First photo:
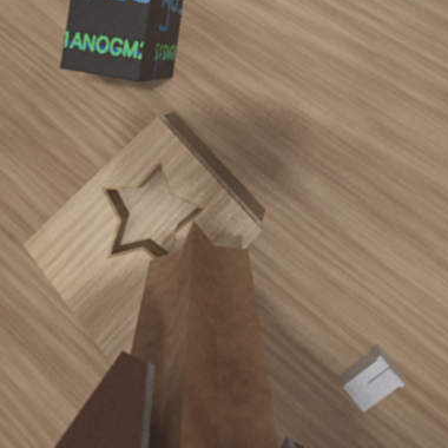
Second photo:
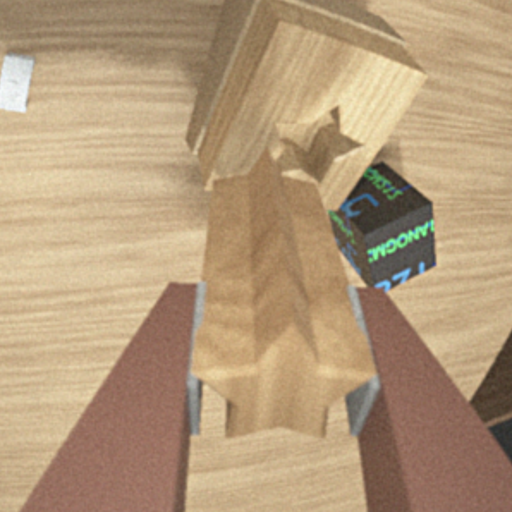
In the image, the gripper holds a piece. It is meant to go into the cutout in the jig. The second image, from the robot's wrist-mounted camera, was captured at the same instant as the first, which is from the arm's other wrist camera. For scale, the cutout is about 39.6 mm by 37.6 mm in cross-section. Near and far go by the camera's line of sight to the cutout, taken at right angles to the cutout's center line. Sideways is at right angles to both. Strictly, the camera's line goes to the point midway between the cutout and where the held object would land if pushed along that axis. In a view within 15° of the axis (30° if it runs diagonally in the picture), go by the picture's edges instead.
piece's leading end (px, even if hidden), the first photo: (201, 267)
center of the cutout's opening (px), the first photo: (148, 216)
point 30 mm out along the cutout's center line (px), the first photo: (137, 226)
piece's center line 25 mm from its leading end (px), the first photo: (199, 323)
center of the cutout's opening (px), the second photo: (314, 149)
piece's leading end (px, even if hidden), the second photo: (263, 195)
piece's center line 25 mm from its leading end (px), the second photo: (267, 232)
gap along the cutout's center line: 23.9 mm
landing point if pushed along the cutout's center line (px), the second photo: (250, 149)
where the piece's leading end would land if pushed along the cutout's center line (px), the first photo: (202, 253)
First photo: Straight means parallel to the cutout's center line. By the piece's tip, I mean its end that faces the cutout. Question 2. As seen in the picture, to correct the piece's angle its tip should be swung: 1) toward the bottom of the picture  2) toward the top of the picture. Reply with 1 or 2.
1
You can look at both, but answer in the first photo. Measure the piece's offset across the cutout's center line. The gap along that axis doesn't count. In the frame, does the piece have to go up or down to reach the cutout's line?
It has to go up in the frame.
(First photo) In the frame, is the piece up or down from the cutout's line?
It's down from the line in the frame.
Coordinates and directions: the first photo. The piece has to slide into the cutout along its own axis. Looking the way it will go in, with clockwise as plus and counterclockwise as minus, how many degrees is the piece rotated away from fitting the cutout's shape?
-18°
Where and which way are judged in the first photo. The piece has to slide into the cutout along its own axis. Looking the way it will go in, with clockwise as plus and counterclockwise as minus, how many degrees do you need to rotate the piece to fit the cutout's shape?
+18°
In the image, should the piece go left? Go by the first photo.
Yes
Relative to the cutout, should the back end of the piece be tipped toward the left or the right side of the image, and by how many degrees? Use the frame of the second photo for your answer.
Toward the right side, 2 degrees
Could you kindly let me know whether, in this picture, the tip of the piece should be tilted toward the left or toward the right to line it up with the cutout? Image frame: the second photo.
The tip should be tilted toward the left.
